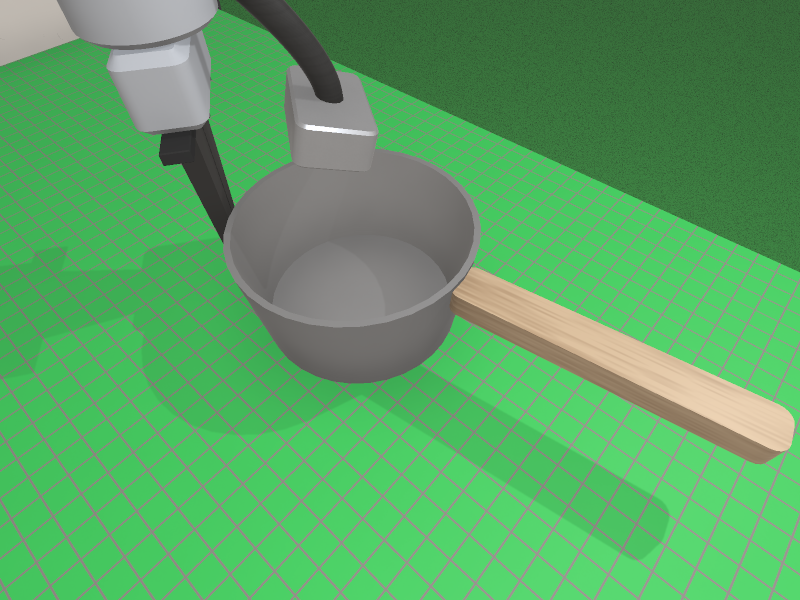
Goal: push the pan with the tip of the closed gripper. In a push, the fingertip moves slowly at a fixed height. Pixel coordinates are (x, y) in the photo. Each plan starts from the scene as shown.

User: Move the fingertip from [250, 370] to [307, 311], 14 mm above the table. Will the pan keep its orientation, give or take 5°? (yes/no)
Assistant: no

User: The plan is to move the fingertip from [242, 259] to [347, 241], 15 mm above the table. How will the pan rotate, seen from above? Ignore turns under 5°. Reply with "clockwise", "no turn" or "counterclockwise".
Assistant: clockwise

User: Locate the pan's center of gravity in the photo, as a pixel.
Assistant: [371, 279]

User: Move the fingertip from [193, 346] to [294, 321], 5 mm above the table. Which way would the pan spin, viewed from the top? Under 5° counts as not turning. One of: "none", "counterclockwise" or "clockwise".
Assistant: none

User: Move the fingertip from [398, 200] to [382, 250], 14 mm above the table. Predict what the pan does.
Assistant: It slides along with almost no turn.

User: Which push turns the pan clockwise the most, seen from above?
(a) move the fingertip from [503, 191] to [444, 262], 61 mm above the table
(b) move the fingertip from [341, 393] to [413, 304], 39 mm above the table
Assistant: (a)

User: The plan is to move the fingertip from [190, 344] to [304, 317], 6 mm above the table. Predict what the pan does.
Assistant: It slides along with almost no turn.
